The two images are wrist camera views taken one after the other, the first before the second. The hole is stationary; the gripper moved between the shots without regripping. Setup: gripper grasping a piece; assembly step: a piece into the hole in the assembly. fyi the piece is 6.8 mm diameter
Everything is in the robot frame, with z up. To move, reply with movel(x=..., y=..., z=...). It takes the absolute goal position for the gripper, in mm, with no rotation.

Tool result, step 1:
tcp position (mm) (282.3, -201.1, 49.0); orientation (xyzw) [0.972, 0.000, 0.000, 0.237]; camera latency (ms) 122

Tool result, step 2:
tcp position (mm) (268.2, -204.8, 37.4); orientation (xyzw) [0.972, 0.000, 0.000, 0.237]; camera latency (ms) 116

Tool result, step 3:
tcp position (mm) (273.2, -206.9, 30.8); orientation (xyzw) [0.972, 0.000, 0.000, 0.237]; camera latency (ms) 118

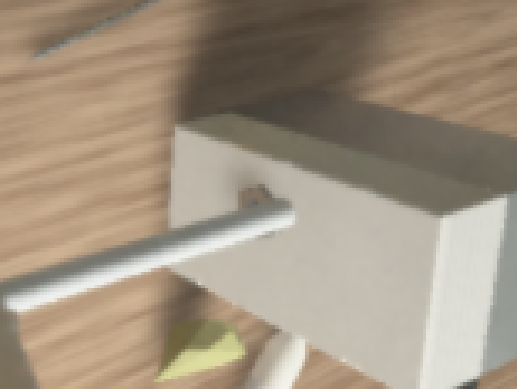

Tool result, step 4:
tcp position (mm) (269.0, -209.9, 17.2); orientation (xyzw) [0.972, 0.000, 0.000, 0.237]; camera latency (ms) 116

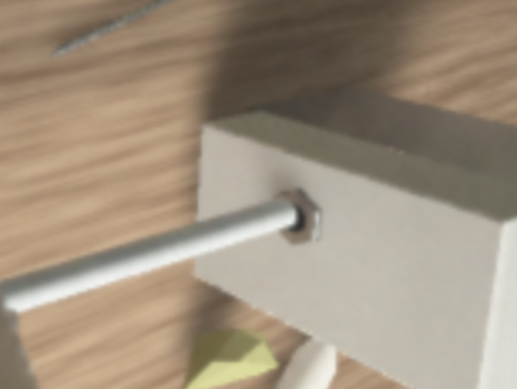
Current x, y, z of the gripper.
(269.0, -209.9, 17.2)
